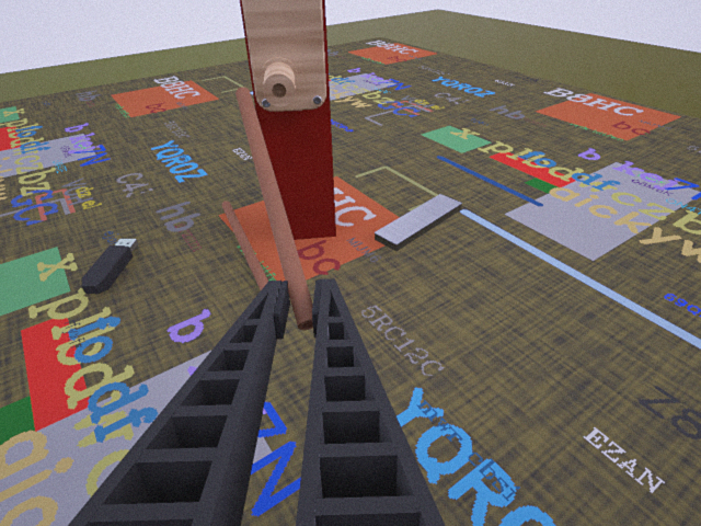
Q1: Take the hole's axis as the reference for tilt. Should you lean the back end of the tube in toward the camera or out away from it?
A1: toward
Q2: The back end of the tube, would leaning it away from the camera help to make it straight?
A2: No
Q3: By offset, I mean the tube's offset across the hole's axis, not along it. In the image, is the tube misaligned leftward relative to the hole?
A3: Yes
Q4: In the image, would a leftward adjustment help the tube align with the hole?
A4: No
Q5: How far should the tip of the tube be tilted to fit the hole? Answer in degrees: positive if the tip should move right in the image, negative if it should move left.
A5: +15°
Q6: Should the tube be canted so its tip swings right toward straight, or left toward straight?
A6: Right
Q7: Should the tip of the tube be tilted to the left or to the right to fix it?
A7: The tip should be tilted to the right.
